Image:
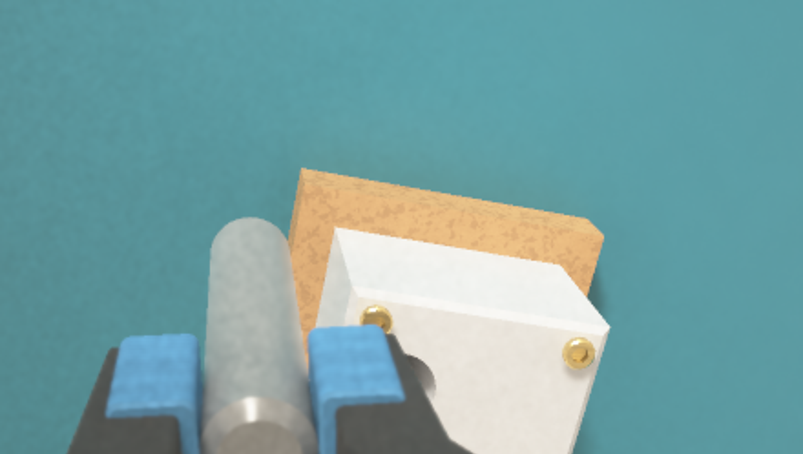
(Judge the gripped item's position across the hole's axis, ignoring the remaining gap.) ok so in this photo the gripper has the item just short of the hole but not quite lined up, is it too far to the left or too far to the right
too far to the left

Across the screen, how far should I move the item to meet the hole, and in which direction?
21.3 mm to the right

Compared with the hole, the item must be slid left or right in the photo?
Right

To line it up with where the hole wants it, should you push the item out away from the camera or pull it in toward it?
Push out

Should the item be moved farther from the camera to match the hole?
Yes
